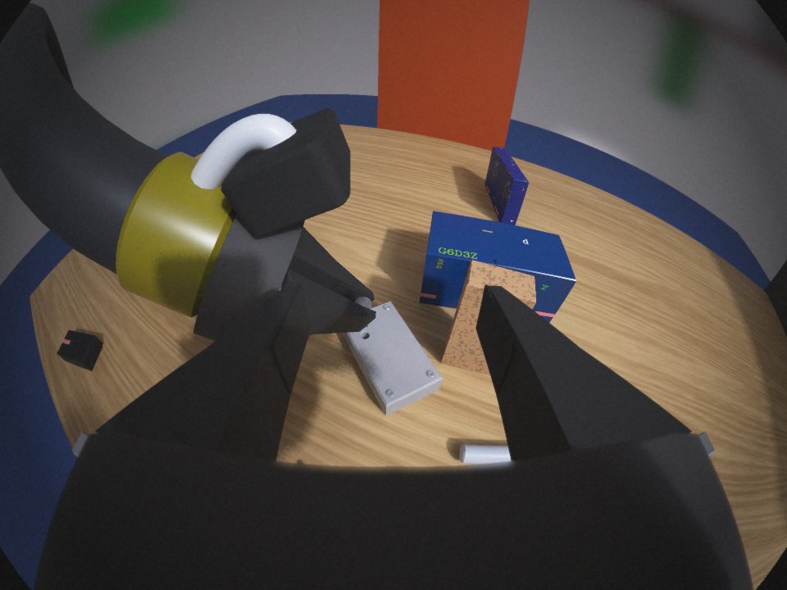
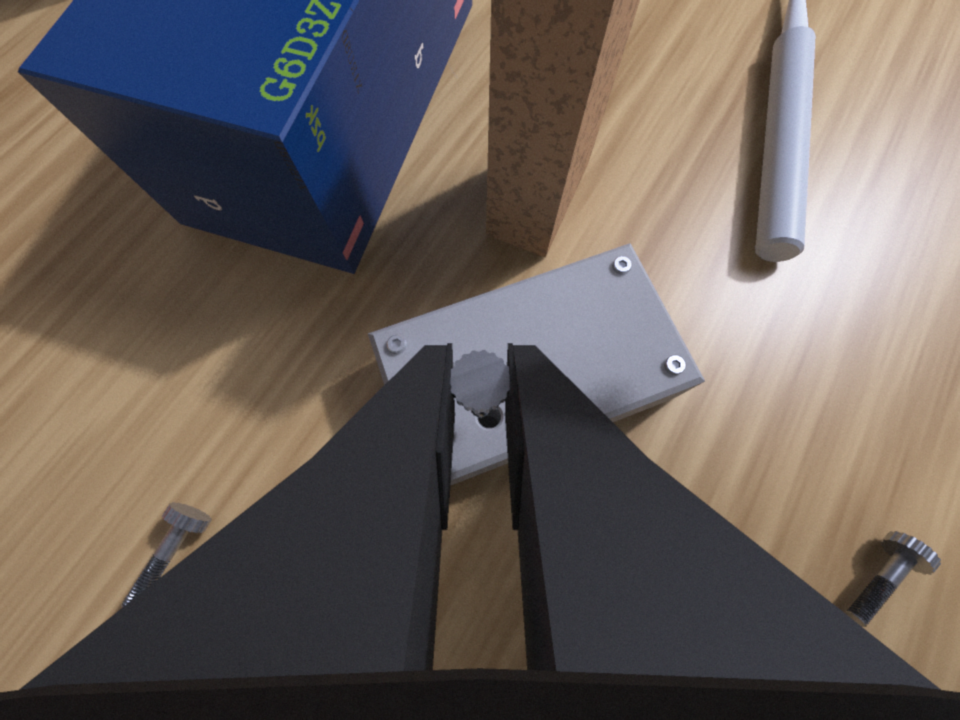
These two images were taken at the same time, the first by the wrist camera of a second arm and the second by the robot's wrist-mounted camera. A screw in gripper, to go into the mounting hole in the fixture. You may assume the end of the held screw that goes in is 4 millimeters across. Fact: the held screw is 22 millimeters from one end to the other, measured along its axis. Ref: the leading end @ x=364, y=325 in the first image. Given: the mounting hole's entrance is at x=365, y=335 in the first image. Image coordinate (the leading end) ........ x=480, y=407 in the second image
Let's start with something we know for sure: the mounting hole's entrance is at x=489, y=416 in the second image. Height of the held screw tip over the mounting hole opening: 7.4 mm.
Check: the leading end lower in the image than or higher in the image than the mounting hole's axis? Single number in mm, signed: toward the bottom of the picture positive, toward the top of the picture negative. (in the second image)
-0.3

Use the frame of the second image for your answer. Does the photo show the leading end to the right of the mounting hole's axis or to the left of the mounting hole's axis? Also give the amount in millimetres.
left, 1.9 mm

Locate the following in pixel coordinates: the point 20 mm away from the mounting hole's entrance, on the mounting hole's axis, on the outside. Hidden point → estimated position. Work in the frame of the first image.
x=363, y=315

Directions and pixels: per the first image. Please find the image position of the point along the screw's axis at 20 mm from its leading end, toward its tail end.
x=363, y=304

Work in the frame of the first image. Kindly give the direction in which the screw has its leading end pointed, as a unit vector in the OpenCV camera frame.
[-0.03, 0.66, 0.75]

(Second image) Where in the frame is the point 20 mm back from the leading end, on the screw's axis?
x=480, y=382

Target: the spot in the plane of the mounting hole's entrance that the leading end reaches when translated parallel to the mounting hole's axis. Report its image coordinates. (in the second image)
x=480, y=414

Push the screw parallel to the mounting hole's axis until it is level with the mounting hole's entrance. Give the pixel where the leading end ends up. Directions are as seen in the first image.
x=365, y=332
